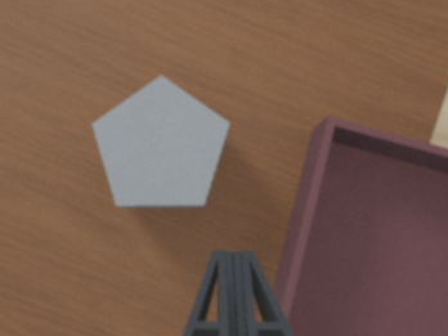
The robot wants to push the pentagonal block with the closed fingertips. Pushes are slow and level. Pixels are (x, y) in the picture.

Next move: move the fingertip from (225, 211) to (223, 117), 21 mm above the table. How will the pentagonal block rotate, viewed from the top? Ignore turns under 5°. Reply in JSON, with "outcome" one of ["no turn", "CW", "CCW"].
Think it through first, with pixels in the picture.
In the picture, it goes mostly up.
The center of mass is at (163, 151).
The push's line passes right of the center of mass.
Pushing up, right of the center of mass, turns it counterclockwise.
Answer: {"outcome": "CCW"}
